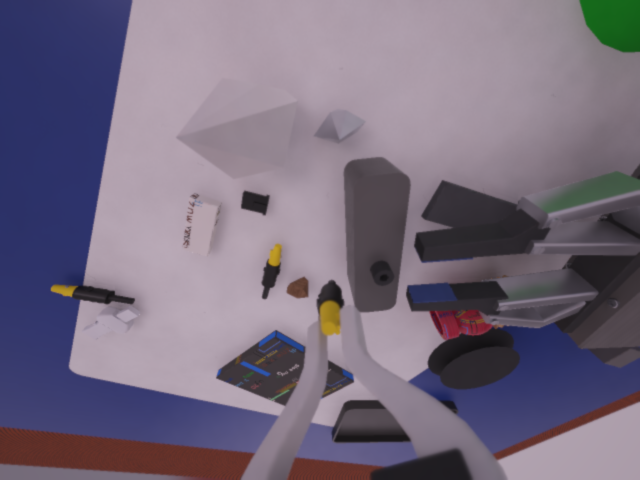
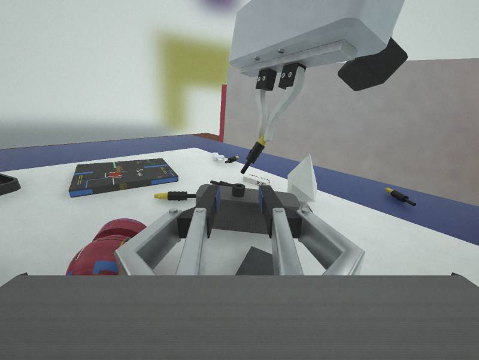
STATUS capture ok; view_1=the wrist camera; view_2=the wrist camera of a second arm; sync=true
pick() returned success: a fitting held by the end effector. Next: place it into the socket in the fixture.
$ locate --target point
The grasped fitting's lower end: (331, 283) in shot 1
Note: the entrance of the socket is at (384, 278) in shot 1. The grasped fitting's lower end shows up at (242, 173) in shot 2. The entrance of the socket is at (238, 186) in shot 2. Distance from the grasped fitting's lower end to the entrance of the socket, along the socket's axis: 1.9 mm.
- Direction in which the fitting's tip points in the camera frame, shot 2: [-0.53, 0.81, 0.27]
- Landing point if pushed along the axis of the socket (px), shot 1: (331, 281)
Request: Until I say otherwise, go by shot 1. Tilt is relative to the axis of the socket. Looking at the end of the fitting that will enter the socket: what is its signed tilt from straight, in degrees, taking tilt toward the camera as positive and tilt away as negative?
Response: -27°
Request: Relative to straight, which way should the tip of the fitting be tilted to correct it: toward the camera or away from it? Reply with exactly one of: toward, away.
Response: toward
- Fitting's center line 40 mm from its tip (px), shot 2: (262, 141)
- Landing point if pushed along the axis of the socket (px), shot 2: (241, 174)
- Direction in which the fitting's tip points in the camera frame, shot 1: [0.07, -0.11, 0.99]
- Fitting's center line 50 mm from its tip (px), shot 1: (328, 326)
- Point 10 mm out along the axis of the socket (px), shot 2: (240, 176)
